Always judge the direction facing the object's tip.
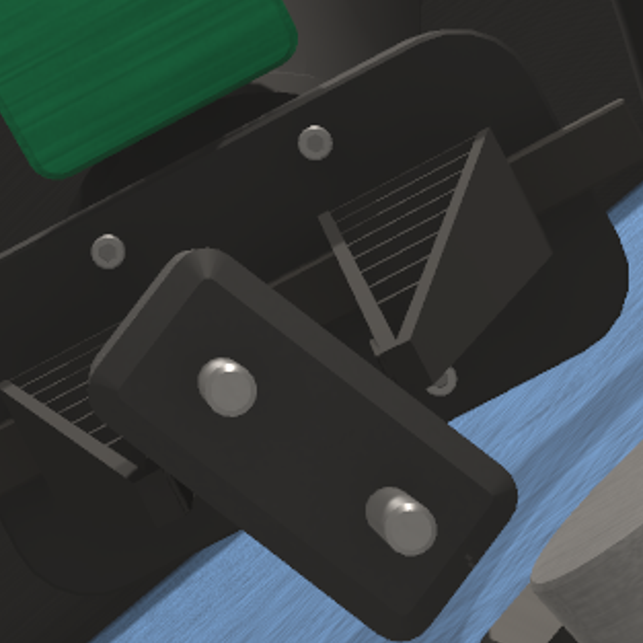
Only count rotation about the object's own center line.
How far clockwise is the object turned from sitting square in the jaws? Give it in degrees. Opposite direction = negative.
-24.7
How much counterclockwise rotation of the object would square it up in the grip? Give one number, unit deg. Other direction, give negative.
-24.7
